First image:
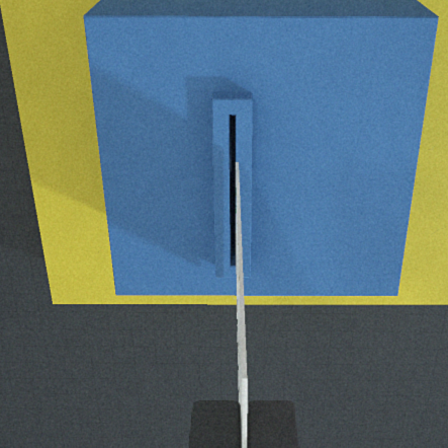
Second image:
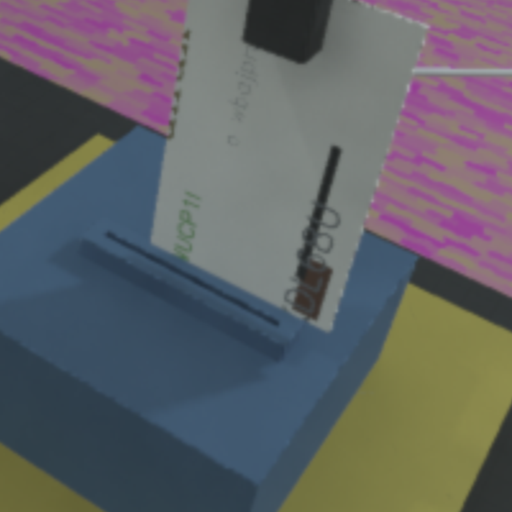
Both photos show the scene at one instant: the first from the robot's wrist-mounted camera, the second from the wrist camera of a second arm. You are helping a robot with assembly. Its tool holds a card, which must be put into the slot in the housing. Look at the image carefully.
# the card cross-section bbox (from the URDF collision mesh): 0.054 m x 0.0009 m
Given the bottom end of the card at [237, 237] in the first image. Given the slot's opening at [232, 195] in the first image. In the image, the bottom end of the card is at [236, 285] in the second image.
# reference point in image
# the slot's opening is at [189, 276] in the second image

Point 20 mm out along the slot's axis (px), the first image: [231, 230]
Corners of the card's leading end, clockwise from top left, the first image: [235, 165], [238, 165], [239, 300], [236, 300]
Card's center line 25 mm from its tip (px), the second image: [254, 210]
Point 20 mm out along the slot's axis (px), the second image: [200, 219]
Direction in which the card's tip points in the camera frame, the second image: [-0.11, 0.79, 0.61]
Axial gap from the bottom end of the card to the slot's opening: 3.7 mm
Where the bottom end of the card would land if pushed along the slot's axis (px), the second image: [234, 295]
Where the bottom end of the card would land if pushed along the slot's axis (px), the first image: [237, 230]
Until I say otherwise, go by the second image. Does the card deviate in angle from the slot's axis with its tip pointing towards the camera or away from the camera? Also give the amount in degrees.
2 degrees towards
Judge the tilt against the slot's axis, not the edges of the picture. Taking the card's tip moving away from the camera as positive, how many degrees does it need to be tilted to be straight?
2°
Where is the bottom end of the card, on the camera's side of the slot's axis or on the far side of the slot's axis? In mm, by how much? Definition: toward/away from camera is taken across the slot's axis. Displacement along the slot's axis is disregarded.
3.5 mm to the camera's side
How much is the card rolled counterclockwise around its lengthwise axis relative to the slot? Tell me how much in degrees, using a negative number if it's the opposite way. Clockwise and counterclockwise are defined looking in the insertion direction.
0
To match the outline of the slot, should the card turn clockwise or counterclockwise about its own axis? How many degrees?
0 degrees
